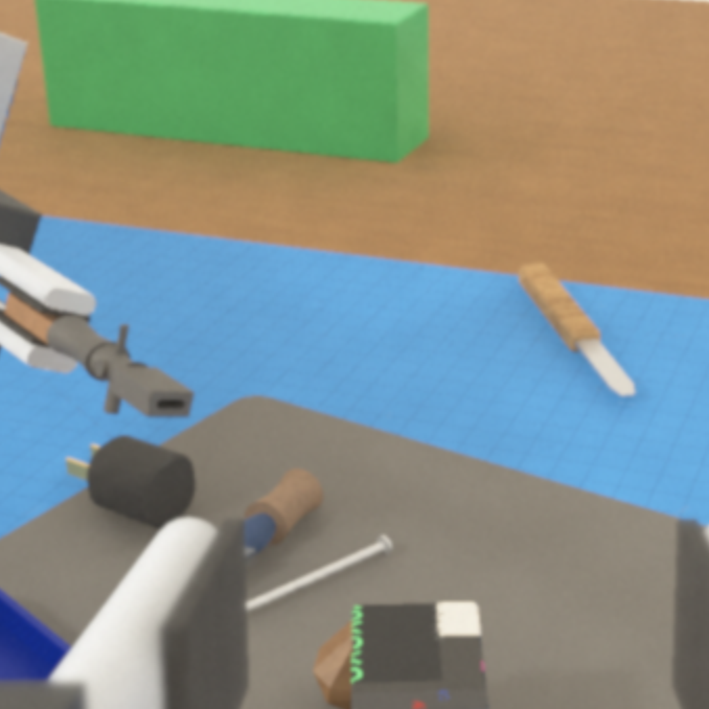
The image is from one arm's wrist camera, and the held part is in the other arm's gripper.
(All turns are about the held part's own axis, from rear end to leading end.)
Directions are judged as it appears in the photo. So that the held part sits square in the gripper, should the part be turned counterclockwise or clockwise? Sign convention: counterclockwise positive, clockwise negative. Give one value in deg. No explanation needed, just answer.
-8
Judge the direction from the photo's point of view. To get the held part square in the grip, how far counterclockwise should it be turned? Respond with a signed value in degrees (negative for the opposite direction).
-8
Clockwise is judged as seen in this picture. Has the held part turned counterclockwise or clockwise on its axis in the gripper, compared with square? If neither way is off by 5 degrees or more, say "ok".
Counterclockwise
